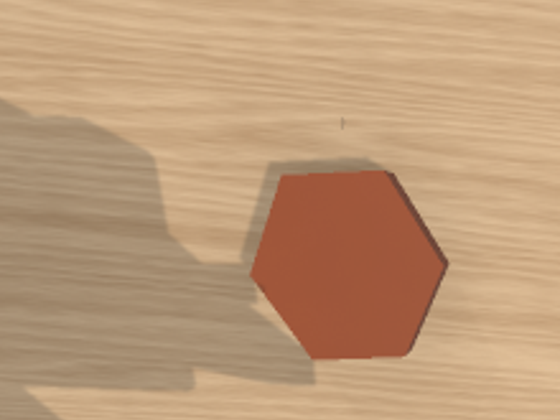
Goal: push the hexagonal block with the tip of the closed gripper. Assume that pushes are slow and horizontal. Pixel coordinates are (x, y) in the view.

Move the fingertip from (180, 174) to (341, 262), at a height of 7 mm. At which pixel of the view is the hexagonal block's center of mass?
(352, 269)

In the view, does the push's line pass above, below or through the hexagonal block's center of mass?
Through it

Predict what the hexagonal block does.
It slides along with almost no turn.
